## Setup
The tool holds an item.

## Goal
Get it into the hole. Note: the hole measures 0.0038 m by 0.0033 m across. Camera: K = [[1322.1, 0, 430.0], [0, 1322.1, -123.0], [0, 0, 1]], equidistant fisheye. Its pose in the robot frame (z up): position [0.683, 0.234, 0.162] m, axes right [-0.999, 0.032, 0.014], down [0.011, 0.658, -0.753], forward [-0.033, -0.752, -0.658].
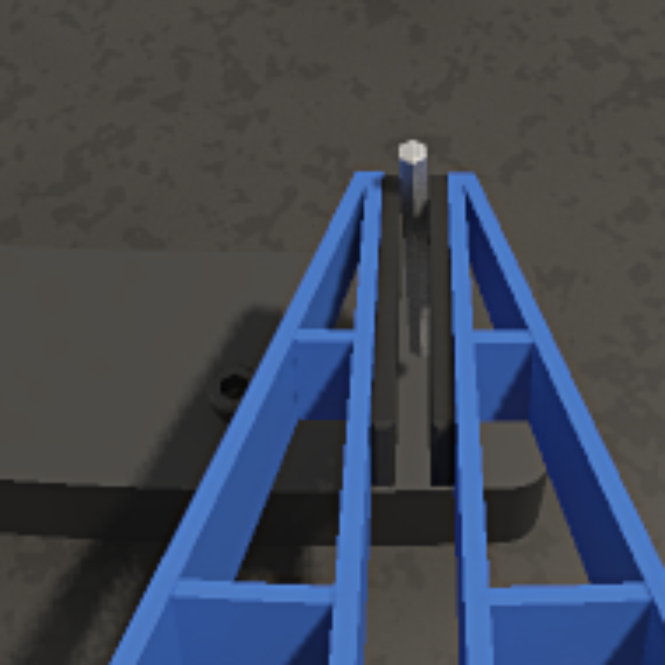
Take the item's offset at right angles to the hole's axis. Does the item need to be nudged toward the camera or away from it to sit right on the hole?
Toward it

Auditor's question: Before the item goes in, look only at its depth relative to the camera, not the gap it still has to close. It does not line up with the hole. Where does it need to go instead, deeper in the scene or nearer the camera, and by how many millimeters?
Nearer the camera, 1 mm

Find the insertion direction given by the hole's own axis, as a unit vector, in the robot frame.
[0.00, 0.00, -1.00]

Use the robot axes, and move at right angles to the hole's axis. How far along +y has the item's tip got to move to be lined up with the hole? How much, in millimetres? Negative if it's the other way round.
3

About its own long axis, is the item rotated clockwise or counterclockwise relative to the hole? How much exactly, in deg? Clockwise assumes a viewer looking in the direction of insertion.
Unclear from this view: somewhere between 21 deg clockwise and 16 deg counterclockwise. A closer look or another angle would help.

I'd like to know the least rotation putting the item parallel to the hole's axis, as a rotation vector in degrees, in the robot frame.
[-3, -2, 0]

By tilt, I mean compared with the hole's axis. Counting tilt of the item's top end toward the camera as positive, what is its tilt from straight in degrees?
-4°

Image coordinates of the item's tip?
(421, 347)

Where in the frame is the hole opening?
(234, 387)

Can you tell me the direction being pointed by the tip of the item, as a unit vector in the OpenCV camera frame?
[0.02, 0.79, 0.61]

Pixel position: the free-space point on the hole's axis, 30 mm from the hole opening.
(203, 252)

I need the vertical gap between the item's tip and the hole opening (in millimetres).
4

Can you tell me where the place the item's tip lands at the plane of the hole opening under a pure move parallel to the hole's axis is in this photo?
(421, 363)
